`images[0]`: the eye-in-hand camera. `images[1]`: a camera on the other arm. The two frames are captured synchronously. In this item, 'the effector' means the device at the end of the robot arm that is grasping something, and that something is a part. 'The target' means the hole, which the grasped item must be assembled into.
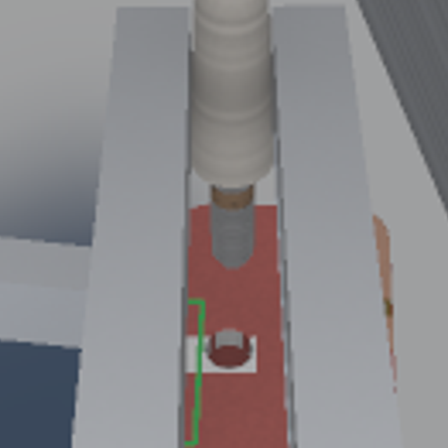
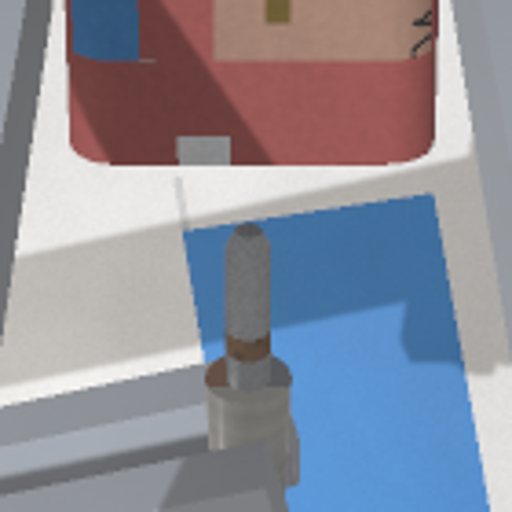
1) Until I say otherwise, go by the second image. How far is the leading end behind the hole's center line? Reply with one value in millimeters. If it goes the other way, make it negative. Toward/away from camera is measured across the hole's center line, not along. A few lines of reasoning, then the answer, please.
The second image: leading end at (248, 230), hole at (215, 125)
The first image: leading end at (232, 259), hole at (229, 347)
Let g be the gap along the axis, d the offset away from the second image's camera, and s the offset to the right in the second image
s ≈ 2.7 mm
In the second image it looks 8.7 mm out along the axis: 0.87 g - 0.48 d = 8.7
In the first image it looks 0.4 mm across the axis (right is positive): 1.0 d + 0.05 s = 0.4
Solving: g = 10.1 mm, d = 0.3 mm
So: 0.3
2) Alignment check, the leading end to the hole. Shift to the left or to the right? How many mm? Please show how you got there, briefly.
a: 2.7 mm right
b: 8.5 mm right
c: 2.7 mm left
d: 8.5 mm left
Leading end at (248, 230), hole at (215, 125)
Gap along the axis ≈ 10.0 mm
Pushed straight in, it lands at (247, 124)
Its miss has a component of 32.6 px to the right
Scale that way ≈ 12.07 px/mm
Offset = 32.6 / 12.07 = 2.7 mm
So: c
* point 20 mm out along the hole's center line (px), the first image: (228, 212)
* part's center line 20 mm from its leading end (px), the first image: (231, 112)
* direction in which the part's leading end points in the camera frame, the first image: [-0.01, 0.73, 0.69]
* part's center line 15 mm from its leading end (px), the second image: (248, 382)
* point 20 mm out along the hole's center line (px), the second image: (217, 334)
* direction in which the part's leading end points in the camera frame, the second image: [0.00, -0.95, -0.32]
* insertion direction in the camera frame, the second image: [0.00, -0.95, -0.32]
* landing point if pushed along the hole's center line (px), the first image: (233, 324)
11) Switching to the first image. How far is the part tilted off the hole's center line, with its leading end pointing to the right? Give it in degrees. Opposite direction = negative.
0
